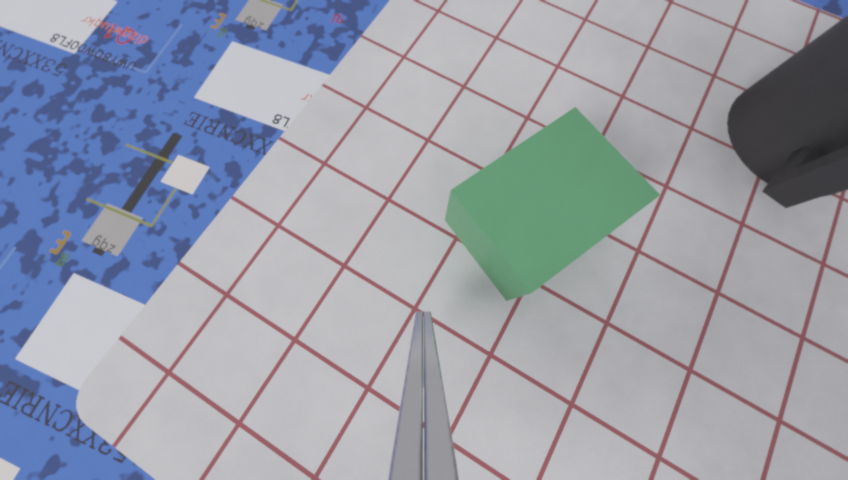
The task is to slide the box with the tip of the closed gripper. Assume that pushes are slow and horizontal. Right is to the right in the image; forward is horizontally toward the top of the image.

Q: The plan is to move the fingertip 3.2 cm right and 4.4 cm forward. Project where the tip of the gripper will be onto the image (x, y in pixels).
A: (497, 219)

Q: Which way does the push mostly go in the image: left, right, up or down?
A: up

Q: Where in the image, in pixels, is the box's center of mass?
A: (539, 209)

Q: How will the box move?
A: It slides, and turns clockwise by about 10° (seen from above).
